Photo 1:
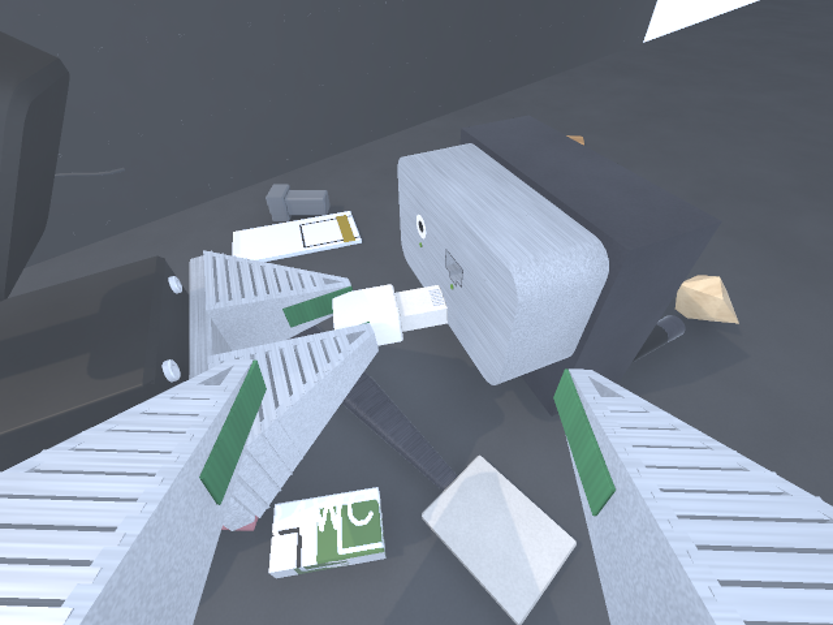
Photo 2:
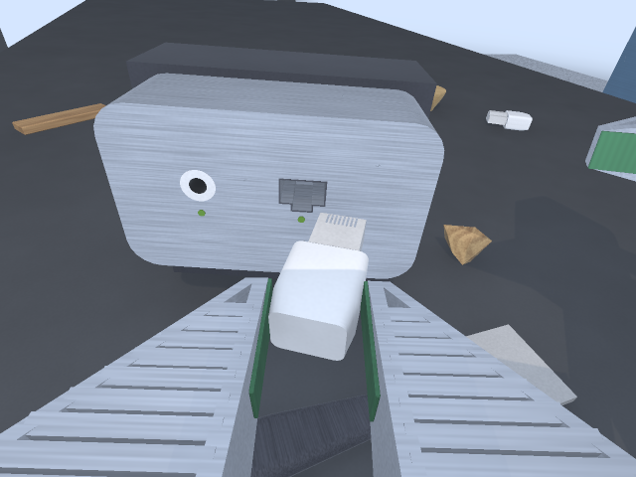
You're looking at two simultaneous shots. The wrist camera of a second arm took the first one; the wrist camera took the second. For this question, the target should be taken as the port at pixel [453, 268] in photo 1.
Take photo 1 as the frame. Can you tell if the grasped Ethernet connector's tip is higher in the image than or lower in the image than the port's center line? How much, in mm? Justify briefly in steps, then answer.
Tip at [443, 303], port at [453, 268]
Gap along the axis ≈ 8.8 mm
Pushed straight in, it lands at [468, 296]
Its miss has a component of 31.0 px down in the image
Scale that way ≈ 3.0 px/mm
Offset = 31.0 / 3.0 = 10.3 mm
Answer: 10.3 mm lower

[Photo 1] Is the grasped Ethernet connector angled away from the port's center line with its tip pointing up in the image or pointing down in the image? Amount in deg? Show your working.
Tip at [443, 303]
30 mm back along its center line: [351, 320]
If it were straight, that would be at [354, 331]
The difference has a component of 10.5 px up in the image
At about 3.22 px/mm, that's 10.5 / 3.22 = 3.3 mm
Its rear end leans asin(3.3 / 30) = 6° that way, so its tip points down in the image
Answer: 6° down

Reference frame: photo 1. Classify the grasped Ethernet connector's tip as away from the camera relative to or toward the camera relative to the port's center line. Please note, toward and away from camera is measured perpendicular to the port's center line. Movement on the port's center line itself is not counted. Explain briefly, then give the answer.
Photo 1: tip at [443, 303], port at [453, 268]
Photo 2: tip at [342, 226], port at [302, 192]
Let g be the gap along the axis, d the offset away from photo 1's camera, and s the offset downward in photo 1
s ≈ 10.3 mm
In photo 1 it looks 6.1 mm out along the axis: 0.92 g + 0.38 d - 0.02 s = 6.1
In photo 2 it looks 11.1 mm across the axis (right is positive): -0.67 d + 0.75 s = 11.1
Solving: g = 8.9 mm, d = -5.0 mm
Answer: toward

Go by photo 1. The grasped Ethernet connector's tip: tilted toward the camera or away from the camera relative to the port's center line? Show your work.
If it were straight, the grasped Ethernet connector would be seen about 70° from end-on
It's seen about 81° from end-on
Its rear end leans 81 - 70 = 11° away from the camera, so its tip points toward the camera
Answer: toward
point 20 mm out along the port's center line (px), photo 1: [398, 283]
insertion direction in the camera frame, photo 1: [0.92, -0.29, 0.25]
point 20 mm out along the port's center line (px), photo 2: [297, 237]
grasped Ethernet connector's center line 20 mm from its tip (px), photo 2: [324, 280]
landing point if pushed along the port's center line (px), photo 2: [341, 207]
